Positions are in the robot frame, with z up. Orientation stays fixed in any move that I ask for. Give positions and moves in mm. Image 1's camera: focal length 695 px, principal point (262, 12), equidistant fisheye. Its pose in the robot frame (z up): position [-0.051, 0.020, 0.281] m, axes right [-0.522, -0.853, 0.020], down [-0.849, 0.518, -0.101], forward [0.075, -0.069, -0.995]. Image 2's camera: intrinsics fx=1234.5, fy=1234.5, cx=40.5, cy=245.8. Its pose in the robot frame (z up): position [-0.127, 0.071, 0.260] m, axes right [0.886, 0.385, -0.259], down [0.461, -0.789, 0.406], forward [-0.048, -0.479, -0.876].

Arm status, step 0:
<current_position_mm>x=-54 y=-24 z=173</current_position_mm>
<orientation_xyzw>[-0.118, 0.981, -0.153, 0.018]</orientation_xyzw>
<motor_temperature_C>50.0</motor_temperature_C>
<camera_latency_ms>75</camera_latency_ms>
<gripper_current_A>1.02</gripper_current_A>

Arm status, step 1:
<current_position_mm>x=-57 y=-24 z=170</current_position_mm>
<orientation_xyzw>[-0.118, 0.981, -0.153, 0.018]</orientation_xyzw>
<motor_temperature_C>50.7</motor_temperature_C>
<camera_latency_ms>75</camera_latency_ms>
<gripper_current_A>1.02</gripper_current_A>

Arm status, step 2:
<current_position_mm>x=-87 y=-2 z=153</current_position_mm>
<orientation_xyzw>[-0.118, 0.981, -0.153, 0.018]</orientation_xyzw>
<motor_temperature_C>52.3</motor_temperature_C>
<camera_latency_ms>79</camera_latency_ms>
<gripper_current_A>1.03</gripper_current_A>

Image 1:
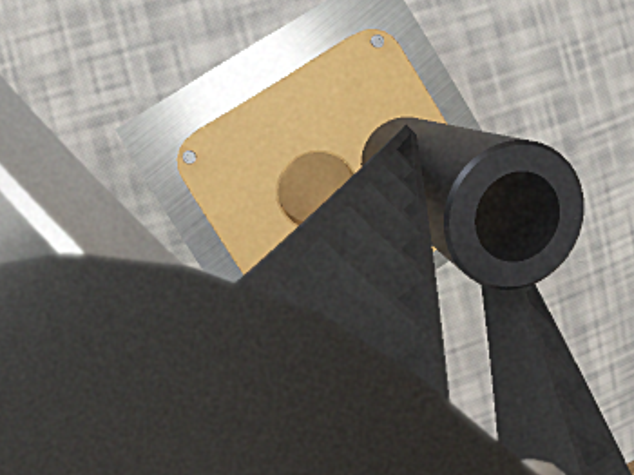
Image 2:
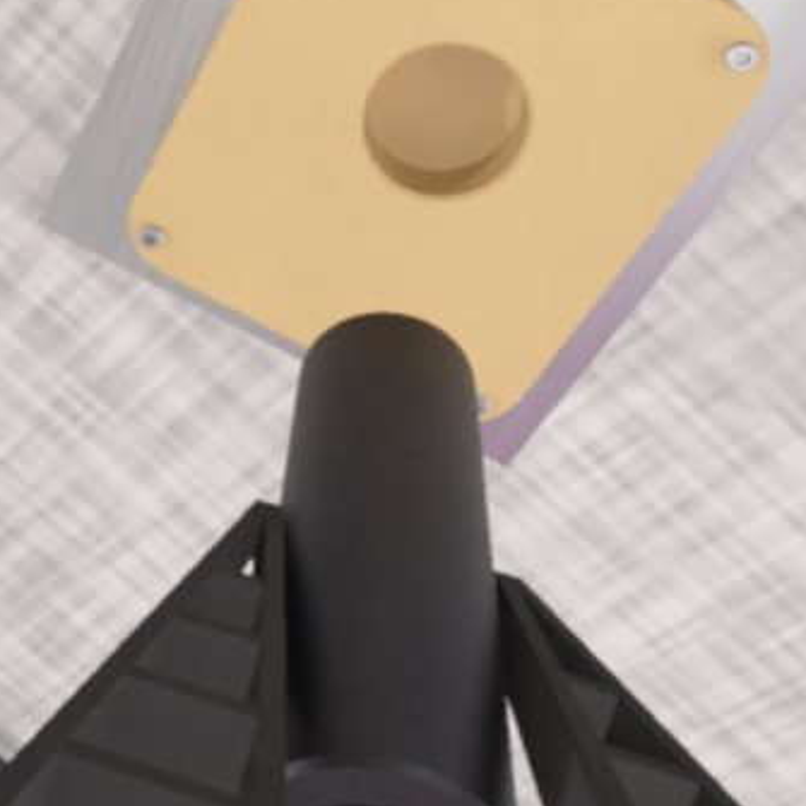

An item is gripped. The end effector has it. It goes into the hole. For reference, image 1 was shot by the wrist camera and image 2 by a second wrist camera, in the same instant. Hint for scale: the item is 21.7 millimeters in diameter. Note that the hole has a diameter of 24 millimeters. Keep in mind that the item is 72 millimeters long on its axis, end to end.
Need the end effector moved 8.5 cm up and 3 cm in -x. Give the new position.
x=-117 y=-2 z=238
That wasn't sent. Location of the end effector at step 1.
x=-57 y=-24 z=170
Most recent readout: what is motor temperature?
52.3 C
